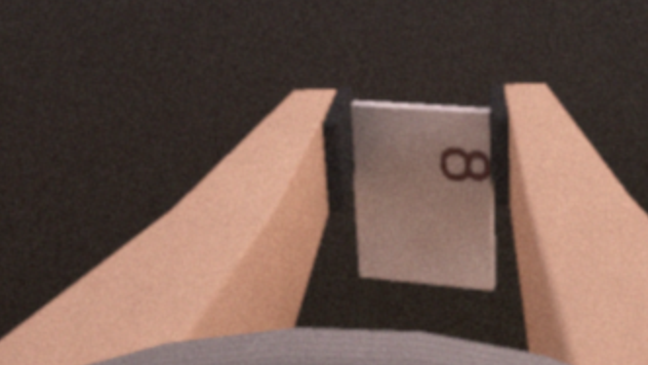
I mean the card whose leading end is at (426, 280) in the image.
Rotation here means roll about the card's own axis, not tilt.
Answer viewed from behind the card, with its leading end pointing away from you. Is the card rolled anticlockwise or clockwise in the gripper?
clockwise
